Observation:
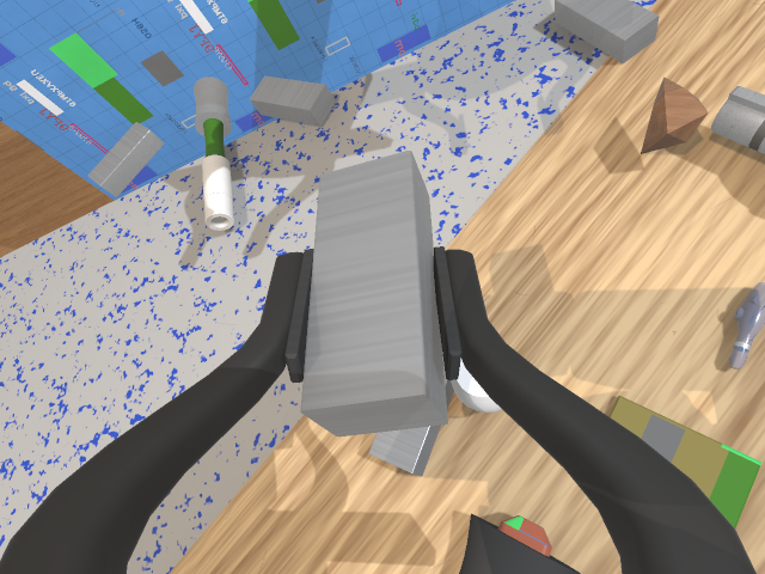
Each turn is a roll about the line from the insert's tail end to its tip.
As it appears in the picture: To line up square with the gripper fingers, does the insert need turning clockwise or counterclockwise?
clockwise

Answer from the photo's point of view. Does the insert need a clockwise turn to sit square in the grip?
yes
